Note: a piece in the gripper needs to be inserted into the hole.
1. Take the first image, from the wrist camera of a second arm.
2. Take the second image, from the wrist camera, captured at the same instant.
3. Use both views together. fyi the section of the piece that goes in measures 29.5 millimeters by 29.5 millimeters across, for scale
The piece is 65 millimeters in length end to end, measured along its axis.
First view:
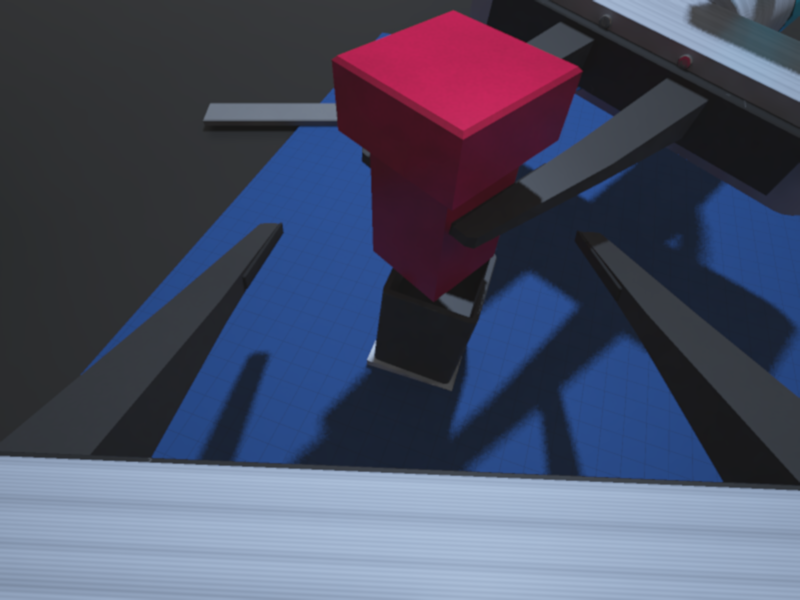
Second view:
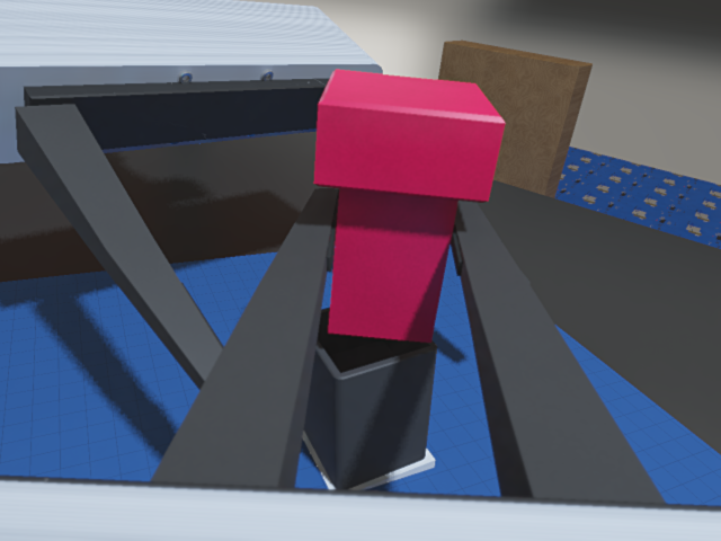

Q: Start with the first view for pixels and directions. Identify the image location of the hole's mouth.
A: [442, 271]
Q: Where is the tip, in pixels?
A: [433, 253]
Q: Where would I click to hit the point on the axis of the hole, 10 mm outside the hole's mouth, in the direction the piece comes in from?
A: [447, 253]
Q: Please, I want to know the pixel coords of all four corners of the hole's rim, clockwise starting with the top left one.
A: [415, 230], [491, 256], [472, 318], [388, 289]
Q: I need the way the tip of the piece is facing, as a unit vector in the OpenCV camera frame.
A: [-0.03, 0.60, 0.80]
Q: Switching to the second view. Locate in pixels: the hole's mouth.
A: [364, 331]
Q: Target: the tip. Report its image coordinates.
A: [379, 310]
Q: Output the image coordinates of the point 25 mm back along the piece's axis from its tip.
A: [389, 236]
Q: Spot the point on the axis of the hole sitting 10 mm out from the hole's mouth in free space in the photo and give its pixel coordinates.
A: [365, 304]
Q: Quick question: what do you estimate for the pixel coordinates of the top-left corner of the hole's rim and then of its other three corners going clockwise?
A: [302, 317], [384, 296], [430, 345], [340, 373]
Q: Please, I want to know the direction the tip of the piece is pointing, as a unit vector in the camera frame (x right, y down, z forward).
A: [-0.09, 0.87, 0.49]
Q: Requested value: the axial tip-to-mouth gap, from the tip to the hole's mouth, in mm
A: 6.9
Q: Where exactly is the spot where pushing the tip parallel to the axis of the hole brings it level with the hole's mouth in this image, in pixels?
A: [379, 328]
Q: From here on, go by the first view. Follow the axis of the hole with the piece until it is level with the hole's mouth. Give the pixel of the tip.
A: [430, 266]
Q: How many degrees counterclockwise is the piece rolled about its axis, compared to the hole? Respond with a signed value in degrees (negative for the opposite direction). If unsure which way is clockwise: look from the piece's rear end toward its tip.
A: -28
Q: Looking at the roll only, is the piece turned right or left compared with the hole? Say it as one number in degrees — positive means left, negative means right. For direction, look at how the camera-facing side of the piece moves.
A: 28
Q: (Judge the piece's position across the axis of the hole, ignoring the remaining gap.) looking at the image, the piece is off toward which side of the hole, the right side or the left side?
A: the left side
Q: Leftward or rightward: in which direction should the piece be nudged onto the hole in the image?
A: Rightward
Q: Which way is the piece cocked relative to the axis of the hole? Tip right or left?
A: Right
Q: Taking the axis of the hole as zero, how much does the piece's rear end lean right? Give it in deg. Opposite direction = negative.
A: -5
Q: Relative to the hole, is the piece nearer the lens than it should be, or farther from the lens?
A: Farther
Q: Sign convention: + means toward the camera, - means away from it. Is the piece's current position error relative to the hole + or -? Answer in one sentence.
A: The error is -.
